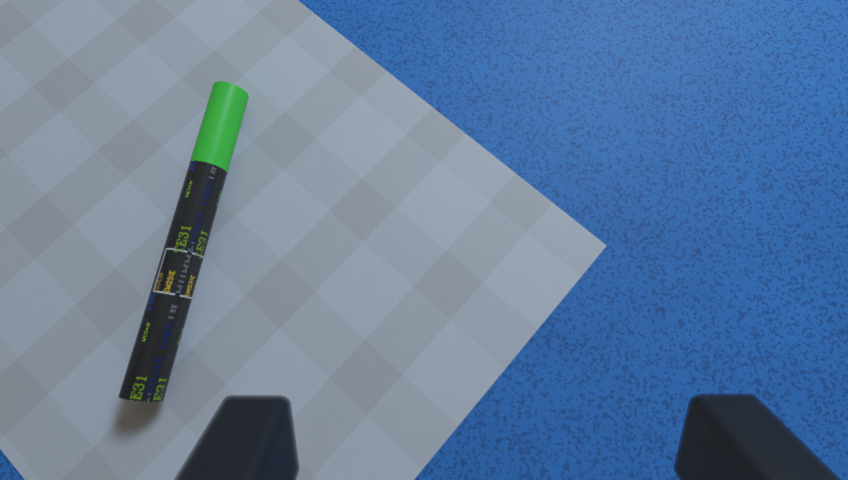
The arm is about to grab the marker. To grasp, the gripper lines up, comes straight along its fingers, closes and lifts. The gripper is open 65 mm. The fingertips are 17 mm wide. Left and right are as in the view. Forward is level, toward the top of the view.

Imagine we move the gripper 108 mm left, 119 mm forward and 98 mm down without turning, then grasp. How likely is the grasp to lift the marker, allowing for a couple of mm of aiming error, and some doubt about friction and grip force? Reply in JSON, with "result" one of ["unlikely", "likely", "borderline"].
{"result": "borderline"}

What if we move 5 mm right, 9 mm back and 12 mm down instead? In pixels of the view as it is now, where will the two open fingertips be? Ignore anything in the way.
(337, 475) and (682, 474)
